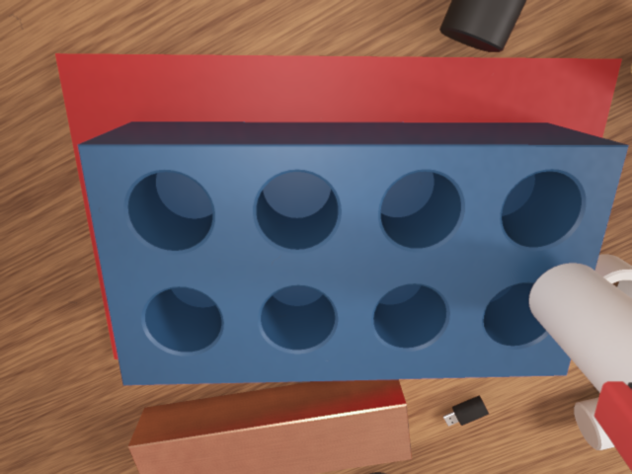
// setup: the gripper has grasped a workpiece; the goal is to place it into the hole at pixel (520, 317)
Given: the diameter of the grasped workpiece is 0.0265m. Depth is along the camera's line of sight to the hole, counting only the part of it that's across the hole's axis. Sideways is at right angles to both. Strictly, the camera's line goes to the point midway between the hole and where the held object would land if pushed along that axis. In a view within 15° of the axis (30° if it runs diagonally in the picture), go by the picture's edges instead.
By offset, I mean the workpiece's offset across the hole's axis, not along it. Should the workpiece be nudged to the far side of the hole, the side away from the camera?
Yes

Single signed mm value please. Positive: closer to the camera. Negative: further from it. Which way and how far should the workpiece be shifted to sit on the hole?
-2

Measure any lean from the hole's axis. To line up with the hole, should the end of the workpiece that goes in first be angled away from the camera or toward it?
toward

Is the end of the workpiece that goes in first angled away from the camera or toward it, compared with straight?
away

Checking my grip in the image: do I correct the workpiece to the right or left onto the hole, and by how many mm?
Left, 17 mm

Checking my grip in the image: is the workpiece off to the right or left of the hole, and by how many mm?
Right, 17 mm
